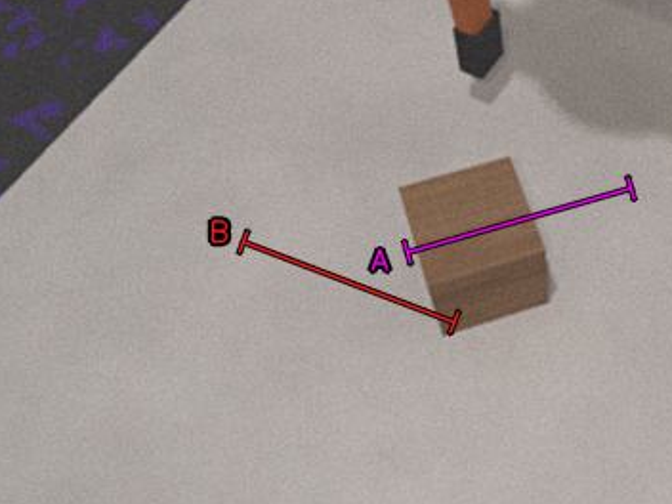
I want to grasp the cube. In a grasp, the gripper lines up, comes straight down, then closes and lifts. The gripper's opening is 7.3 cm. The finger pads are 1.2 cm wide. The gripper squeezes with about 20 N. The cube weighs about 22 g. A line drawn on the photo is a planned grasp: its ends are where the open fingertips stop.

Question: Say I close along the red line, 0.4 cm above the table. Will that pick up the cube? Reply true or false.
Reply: false
